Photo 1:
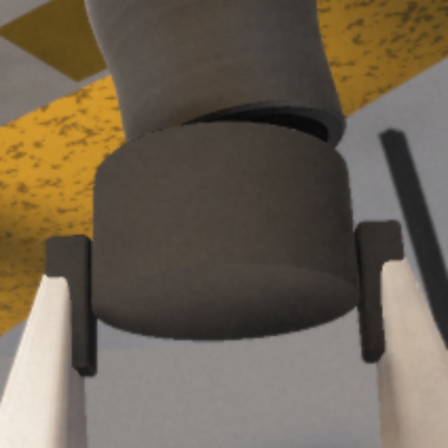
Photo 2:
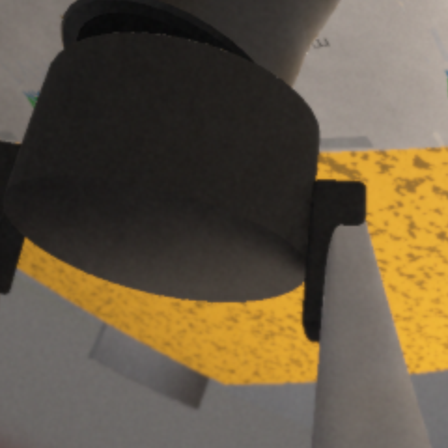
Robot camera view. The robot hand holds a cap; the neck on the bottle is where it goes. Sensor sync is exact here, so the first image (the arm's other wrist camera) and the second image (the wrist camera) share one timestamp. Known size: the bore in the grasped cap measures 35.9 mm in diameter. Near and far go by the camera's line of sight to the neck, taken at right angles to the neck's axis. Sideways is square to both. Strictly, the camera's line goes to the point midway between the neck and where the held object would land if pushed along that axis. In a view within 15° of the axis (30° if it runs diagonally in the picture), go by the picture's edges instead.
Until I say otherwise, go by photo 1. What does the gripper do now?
Tilt the cap's rear end 10 deg right and 5 deg away from the camera, pivoting on its leading end. Move the cap 4.1 mm right and 1.8 mm away from the camera. Then guide it straight on.
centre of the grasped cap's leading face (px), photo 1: [221, 181]
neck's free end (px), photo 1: [241, 156]
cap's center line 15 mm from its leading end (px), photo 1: [224, 271]
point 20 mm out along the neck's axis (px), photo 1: [270, 273]
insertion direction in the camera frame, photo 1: [-0.25, -0.94, 0.23]
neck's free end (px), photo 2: [163, 84]
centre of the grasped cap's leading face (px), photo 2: [180, 118]
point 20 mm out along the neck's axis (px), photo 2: [105, 195]
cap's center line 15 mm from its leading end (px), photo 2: [160, 212]
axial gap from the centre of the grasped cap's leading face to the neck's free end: 4.0 mm
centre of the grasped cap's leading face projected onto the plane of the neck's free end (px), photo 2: [191, 97]
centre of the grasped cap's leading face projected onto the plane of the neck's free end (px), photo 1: [215, 158]

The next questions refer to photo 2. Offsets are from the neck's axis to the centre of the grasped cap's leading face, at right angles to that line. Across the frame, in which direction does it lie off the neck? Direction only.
right

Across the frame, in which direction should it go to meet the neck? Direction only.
left
